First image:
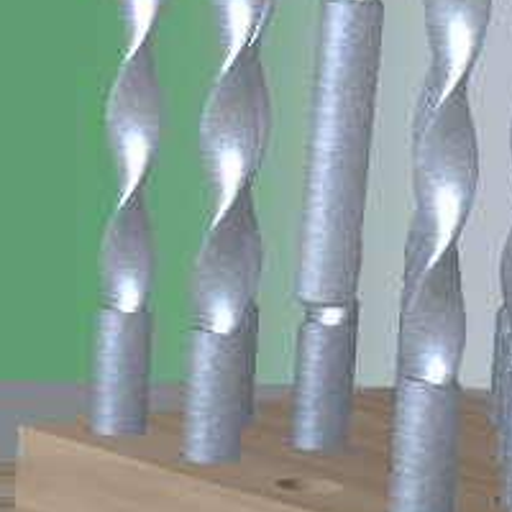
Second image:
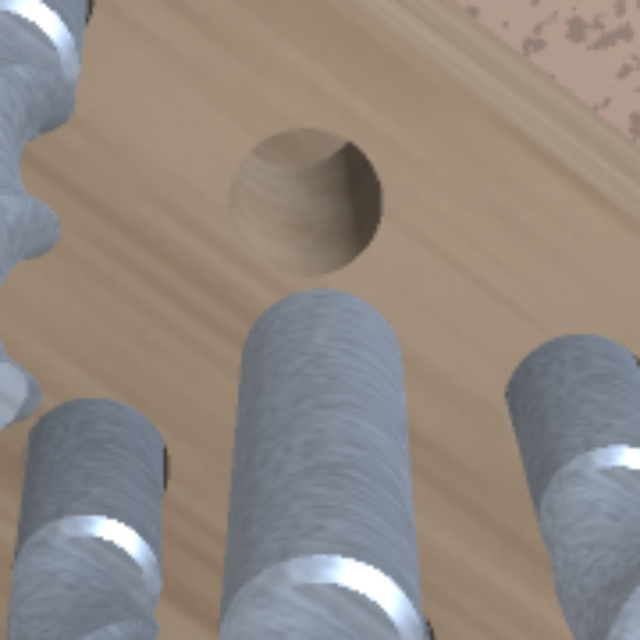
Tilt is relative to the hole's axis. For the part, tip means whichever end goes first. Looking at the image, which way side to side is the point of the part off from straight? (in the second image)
Right

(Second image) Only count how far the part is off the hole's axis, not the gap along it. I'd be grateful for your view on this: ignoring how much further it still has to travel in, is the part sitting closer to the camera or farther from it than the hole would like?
farther

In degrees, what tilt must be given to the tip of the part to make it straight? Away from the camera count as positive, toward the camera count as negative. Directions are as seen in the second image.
-3°
